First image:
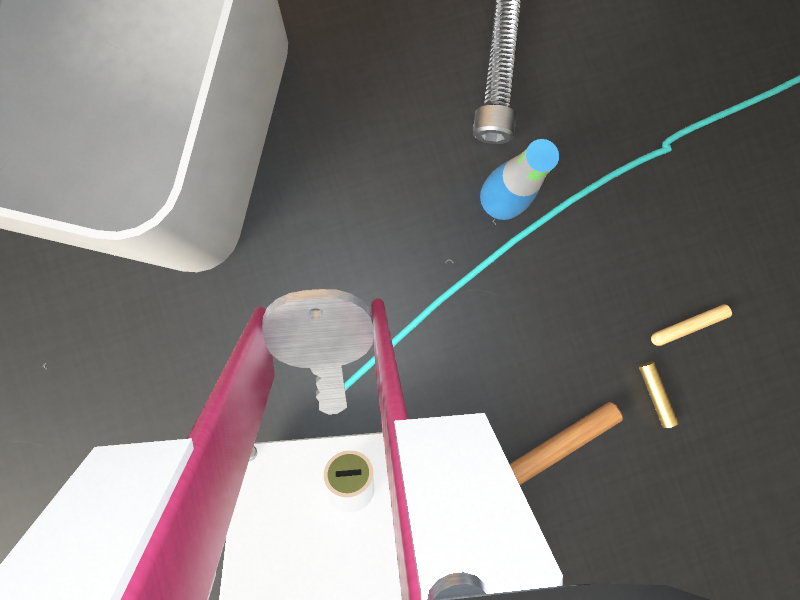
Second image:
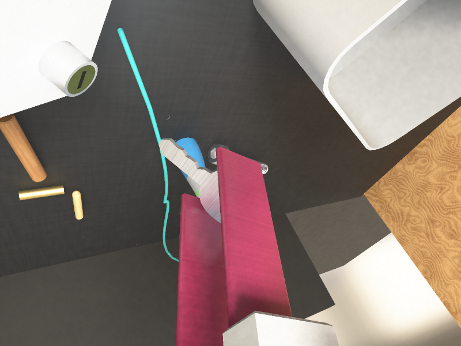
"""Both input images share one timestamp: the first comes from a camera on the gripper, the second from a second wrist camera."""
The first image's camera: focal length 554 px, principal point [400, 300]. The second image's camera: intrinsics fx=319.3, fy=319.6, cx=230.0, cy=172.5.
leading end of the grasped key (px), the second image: [161, 140]
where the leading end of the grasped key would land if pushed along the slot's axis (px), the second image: [83, 76]
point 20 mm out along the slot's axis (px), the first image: [344, 446]
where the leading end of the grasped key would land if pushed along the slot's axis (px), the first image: [342, 473]

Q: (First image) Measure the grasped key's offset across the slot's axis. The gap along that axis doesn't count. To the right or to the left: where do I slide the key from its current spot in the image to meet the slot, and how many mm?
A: To the right, 1.9 mm

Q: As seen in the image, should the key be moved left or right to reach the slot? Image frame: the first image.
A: Right
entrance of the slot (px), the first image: [348, 473]
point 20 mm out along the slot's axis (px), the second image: [118, 110]
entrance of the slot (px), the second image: [81, 79]
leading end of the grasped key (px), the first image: [332, 411]
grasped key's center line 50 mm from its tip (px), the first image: [313, 299]
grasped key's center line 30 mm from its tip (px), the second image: [216, 186]
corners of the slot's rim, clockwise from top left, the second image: [82, 71], [86, 70], [80, 87], [76, 89]
